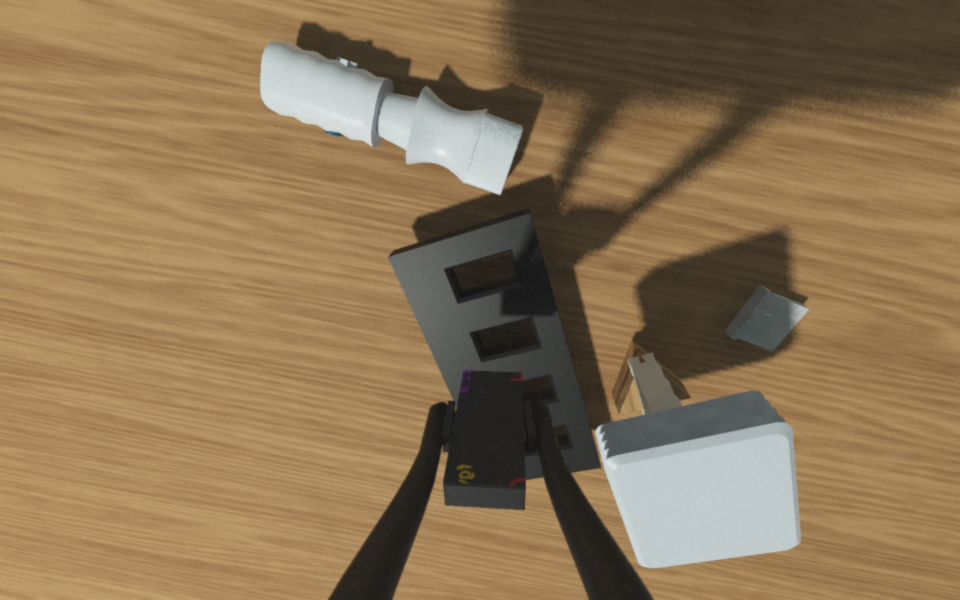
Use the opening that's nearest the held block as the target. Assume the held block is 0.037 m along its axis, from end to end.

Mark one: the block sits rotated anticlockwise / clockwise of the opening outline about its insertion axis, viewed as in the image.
clockwise
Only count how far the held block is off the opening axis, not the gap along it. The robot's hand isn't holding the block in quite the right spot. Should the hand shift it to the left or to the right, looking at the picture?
It should shift it to the right.
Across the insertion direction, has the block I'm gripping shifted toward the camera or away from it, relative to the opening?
It has shifted toward the camera.
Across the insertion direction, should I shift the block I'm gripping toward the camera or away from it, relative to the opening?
I should shift it away from the camera.
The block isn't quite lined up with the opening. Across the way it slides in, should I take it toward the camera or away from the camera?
away
